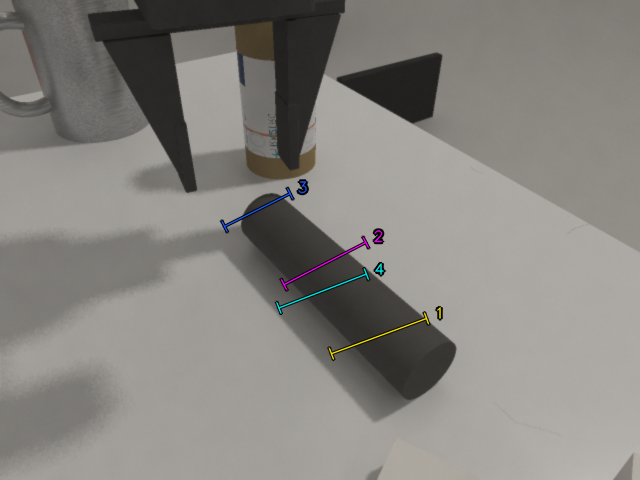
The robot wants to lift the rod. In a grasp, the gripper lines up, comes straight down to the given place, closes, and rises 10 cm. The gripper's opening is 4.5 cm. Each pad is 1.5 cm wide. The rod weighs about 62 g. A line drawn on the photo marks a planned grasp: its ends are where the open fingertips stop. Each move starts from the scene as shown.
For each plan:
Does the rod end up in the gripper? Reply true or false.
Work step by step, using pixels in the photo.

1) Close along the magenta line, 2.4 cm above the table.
Open fingertips: [284, 284] and [365, 242]
Way in: clear.
The fingers overlap it by 0.3 cm from their tips.
They meet a corner or a slope.
That's too steep for friction to hold.
Answer: false

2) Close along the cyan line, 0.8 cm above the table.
Open fingertips: [278, 307] and [366, 274]
Way in: clear.
The fingers overlap it by 1.9 cm from their tips.
Width at the pads: 2.8 cm
Once gripped, the pads press on it head-on.
Weight: about 62 g
Center of mass: [334, 281], 0.2 cm horizontally from the middle of where it's gripped
The pads can hold that.
Answer: true
